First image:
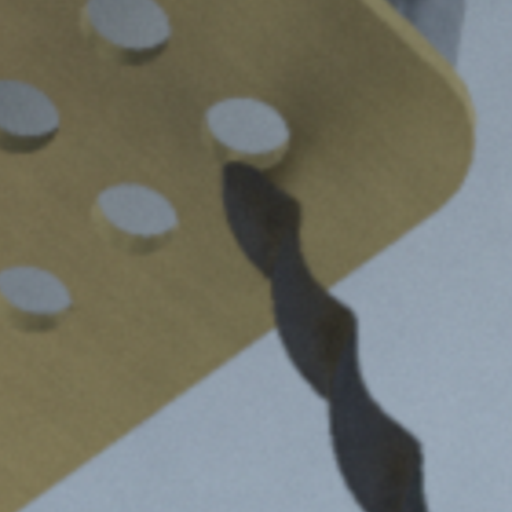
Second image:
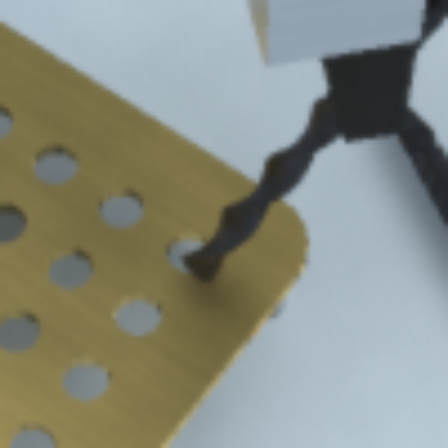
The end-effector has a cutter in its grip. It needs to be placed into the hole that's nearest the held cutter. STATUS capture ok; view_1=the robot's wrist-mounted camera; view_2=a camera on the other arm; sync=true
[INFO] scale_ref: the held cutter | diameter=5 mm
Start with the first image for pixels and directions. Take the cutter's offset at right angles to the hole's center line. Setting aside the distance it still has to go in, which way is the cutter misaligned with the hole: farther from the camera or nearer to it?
Farther

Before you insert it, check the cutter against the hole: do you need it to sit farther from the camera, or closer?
Closer

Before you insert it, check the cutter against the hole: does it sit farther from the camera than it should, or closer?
Farther

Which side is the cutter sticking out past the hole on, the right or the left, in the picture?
right

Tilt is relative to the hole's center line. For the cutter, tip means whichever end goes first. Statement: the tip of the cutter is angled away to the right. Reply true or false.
false
